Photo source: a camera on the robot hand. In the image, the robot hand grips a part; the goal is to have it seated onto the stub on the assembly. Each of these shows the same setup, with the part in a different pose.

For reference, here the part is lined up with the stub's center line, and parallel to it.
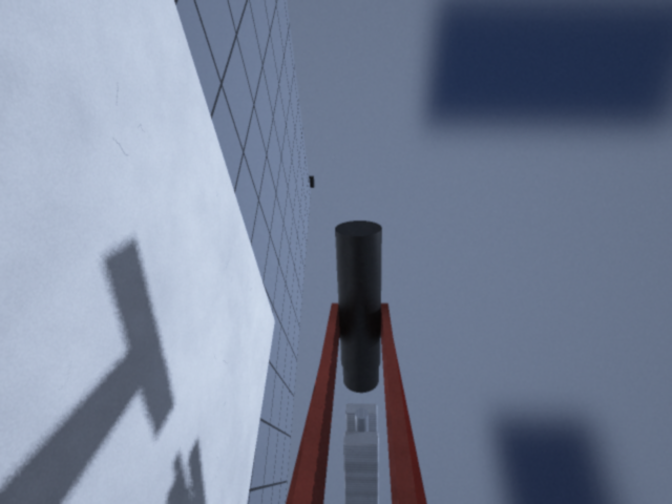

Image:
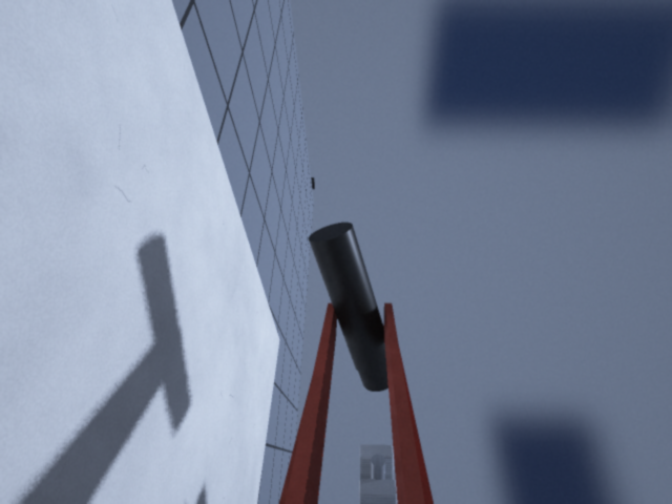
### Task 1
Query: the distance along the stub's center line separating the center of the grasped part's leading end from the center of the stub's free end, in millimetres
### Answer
35.1 mm

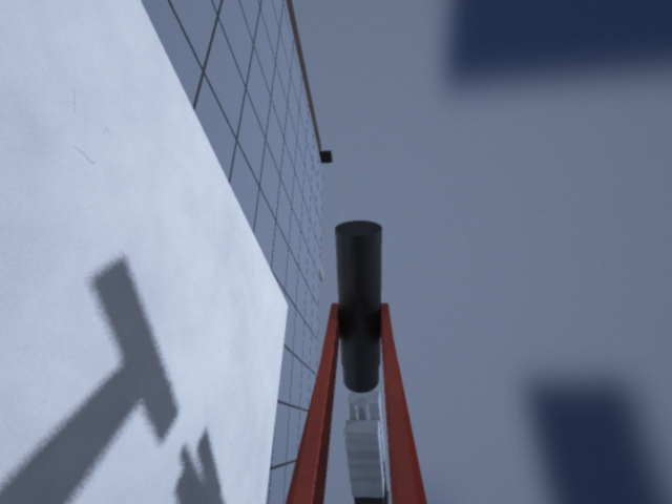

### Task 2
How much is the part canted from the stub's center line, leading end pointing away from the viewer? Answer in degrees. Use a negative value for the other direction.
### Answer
-4

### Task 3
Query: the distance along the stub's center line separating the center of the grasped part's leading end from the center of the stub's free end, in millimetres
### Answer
16.2 mm
